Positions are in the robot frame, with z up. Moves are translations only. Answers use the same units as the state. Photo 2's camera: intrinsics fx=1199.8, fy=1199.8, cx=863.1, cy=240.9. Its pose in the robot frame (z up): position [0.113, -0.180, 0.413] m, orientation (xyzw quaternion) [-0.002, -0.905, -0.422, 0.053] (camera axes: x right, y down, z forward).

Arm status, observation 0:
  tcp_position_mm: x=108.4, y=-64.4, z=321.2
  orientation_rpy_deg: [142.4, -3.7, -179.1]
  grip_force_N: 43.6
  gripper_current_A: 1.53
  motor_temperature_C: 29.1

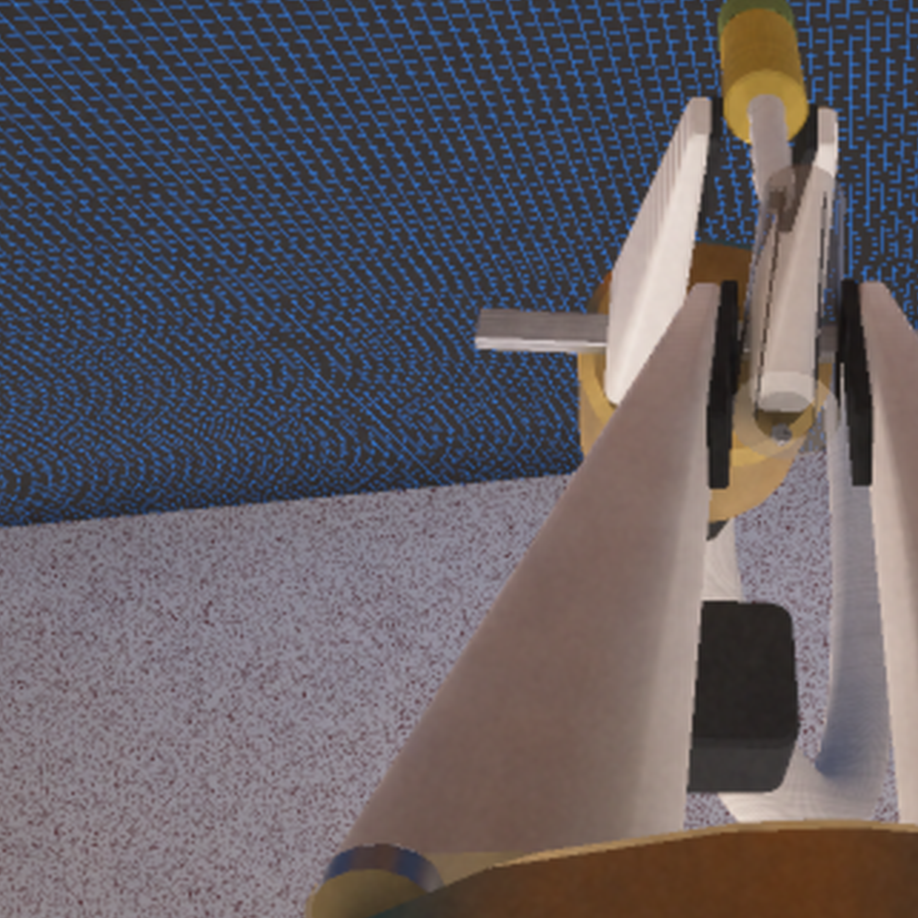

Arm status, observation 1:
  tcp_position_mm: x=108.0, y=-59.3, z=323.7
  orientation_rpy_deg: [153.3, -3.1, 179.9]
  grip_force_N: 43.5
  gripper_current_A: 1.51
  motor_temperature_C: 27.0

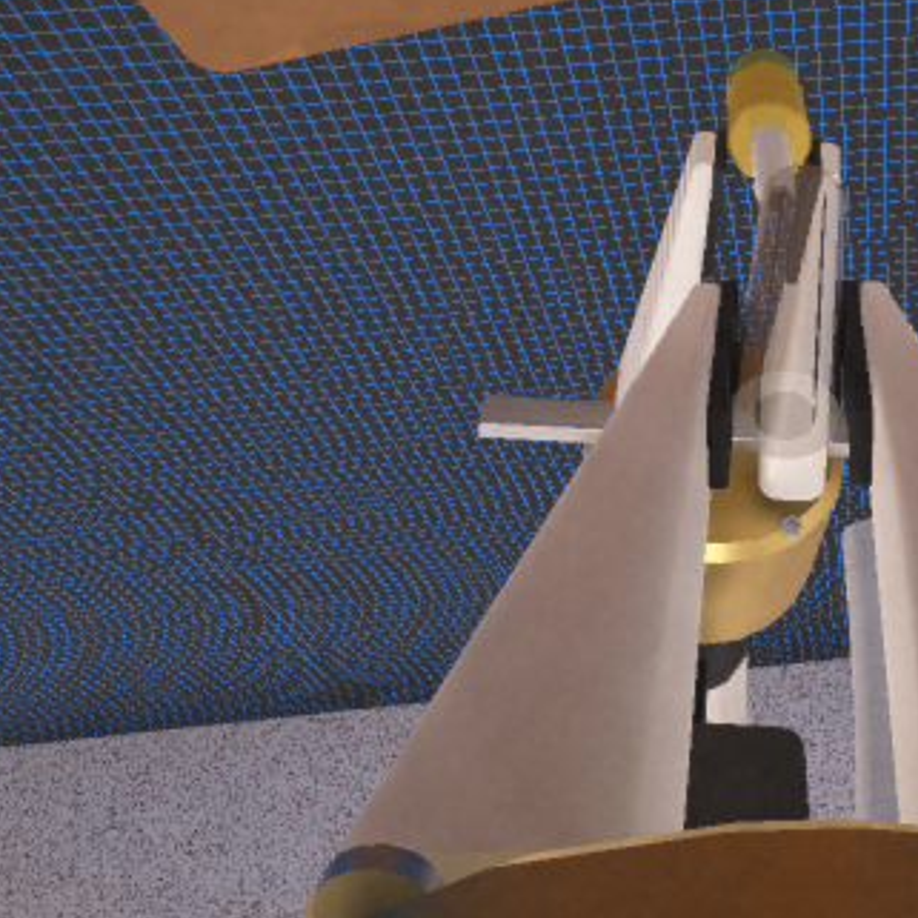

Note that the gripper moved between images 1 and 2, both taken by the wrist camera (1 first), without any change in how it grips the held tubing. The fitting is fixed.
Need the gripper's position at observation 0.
x=108.4, y=-64.4, z=321.2
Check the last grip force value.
43.5 N
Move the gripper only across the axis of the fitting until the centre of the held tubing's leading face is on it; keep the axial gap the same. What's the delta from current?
x=3.8, y=0.3, z=0.2
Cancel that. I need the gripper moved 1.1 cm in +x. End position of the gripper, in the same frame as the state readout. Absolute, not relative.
x=119.0, y=-59.3, z=323.7
